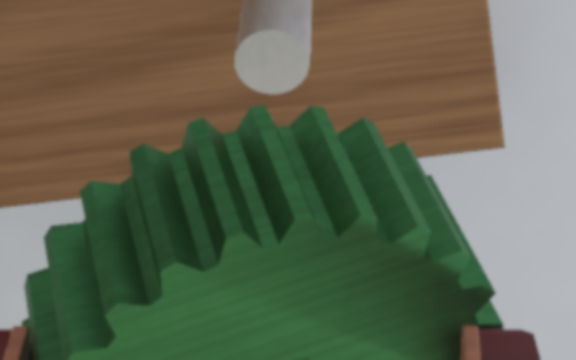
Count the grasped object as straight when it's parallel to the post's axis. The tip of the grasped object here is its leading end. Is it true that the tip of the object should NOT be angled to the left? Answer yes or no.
yes
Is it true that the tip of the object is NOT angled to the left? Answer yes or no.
no
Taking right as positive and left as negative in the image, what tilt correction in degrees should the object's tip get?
18°
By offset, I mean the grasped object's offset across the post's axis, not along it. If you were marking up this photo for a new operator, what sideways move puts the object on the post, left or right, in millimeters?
Right, 1.0 mm
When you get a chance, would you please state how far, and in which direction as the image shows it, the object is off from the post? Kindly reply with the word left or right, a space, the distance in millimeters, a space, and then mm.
left 1.0 mm
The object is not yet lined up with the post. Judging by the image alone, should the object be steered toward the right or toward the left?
Toward the right
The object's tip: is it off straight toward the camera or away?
Toward, by 2°.
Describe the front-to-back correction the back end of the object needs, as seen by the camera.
Leaning toward the camera
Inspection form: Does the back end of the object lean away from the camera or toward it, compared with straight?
The back end leans 2° away from the camera.
